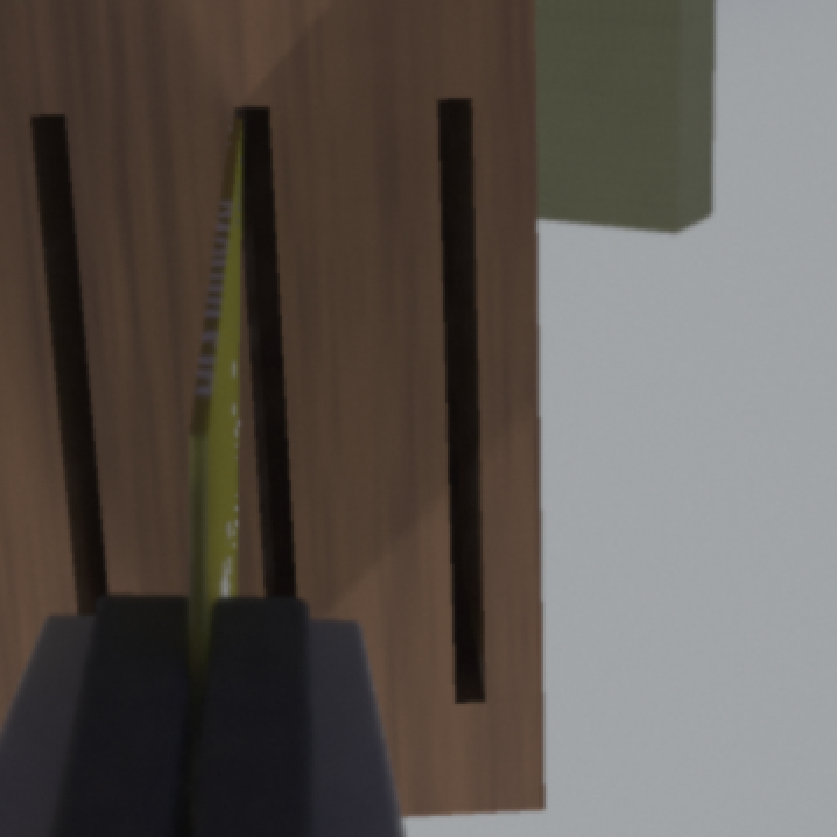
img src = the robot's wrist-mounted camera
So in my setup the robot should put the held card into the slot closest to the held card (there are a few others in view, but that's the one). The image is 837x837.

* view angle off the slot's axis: 18°
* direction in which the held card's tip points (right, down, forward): [-0.05, -0.38, 0.92]
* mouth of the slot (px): (270,425)
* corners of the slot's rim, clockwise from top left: (234,107), (269,105), (303,711), (271,713)
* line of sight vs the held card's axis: 18°
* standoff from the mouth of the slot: 0.2 mm
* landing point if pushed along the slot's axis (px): (233,424)
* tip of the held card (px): (233,424)
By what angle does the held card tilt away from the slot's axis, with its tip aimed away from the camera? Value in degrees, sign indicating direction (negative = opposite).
0
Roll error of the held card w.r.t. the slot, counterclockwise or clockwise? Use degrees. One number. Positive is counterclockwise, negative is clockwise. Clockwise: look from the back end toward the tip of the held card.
-4
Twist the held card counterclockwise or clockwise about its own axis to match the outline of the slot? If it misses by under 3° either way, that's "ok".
counterclockwise
